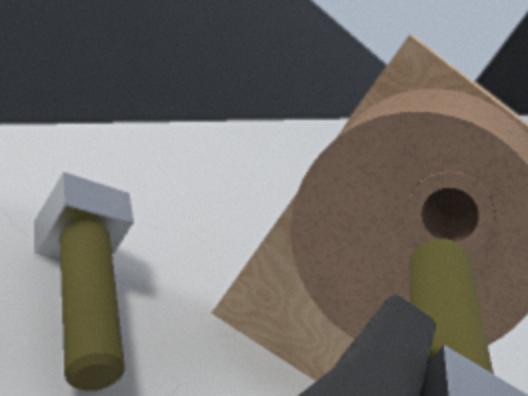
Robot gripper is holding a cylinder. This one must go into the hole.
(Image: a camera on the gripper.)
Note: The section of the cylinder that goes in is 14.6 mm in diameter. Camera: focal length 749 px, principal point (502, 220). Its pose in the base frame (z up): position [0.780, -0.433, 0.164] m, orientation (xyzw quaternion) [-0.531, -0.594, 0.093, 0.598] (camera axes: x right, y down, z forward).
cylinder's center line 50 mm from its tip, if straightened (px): (410, 372)

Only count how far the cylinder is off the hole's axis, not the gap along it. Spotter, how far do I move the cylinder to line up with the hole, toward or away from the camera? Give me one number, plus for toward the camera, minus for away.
-2 mm

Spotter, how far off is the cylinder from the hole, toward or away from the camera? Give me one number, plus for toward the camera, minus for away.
+2 mm
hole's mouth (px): (450, 215)

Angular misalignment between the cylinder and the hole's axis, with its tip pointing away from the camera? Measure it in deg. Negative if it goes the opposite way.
-1

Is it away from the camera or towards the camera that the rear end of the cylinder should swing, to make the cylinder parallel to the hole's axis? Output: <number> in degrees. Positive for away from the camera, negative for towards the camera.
-1
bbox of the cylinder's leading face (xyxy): [417, 243, 461, 283]
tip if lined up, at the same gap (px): (435, 269)
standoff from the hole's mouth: 0.041 m
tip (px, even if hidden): (439, 263)
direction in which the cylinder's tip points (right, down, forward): [-0.13, -0.37, 0.92]
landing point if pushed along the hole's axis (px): (453, 210)

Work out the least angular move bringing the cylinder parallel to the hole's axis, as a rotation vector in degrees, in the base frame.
[1, 3, -9]
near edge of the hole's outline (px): (457, 188)

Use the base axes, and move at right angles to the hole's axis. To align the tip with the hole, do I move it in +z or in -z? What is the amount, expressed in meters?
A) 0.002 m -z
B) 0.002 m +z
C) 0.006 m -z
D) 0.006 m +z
A

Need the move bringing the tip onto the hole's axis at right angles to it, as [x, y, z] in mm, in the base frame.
[0.0, 0.1, -1.9]
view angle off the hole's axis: 19 degrees
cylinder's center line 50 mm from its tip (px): (453, 384)

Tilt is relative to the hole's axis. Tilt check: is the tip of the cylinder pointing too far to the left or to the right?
left

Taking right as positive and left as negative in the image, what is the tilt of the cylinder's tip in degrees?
-9°
